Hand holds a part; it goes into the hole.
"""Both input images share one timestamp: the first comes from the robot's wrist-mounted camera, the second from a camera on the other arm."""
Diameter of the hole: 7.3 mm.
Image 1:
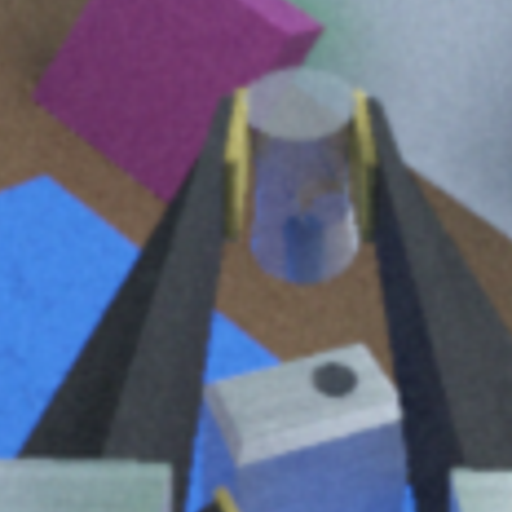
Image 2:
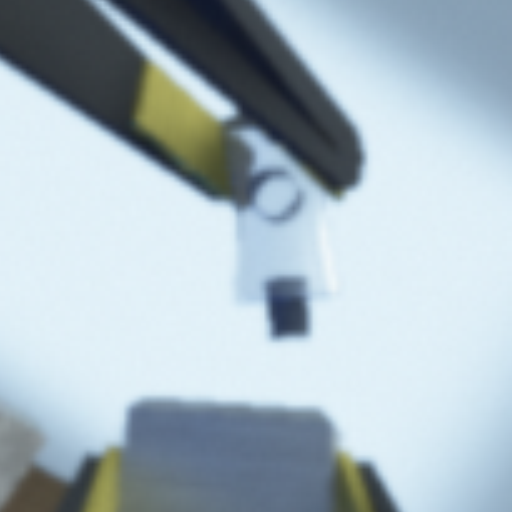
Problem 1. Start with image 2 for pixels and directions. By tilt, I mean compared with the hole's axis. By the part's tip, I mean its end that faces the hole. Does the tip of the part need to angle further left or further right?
Further left
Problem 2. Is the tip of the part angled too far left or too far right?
Too far right
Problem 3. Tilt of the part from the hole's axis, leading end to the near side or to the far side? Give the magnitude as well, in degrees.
far side, 8°
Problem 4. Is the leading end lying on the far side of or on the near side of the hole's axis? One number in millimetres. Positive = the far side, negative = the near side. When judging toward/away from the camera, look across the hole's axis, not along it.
+10.9
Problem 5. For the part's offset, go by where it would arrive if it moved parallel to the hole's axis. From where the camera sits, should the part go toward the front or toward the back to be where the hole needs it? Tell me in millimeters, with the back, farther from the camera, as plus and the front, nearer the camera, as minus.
-10.9 mm
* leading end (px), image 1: (305, 270)
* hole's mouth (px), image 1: (334, 379)
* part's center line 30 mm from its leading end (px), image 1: (299, 116)
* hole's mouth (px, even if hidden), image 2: (277, 410)
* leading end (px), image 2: (290, 339)
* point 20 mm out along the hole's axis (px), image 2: (288, 265)
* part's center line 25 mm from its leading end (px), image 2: (277, 169)
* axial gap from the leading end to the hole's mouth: 11.7 mm
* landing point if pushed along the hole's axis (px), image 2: (284, 419)
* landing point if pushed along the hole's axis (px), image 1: (303, 333)
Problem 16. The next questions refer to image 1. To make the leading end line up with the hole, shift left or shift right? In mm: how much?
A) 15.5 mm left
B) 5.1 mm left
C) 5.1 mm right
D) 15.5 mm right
C
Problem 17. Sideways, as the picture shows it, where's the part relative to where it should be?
Too far left
